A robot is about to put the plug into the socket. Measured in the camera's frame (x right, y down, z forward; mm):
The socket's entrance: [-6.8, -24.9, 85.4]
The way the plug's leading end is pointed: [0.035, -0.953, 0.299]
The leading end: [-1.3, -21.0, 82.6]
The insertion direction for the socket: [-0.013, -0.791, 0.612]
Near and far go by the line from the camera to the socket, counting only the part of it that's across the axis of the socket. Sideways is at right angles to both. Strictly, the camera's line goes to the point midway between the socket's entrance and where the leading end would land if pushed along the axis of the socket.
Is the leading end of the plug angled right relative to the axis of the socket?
yes
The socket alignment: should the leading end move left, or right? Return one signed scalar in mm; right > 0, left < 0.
-5
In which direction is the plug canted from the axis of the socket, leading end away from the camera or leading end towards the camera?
towards
